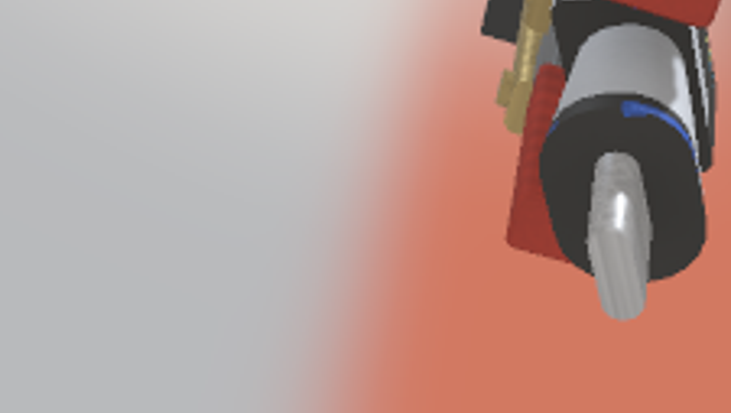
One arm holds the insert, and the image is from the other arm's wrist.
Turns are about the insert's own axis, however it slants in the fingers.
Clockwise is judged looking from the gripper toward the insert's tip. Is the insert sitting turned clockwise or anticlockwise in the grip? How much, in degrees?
Clockwise, 26°

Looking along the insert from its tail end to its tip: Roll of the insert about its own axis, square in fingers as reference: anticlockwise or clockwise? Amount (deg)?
Clockwise, 26°

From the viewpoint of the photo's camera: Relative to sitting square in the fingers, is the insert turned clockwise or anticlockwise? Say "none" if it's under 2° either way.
Anticlockwise

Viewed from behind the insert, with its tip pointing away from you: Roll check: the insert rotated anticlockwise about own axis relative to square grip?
No
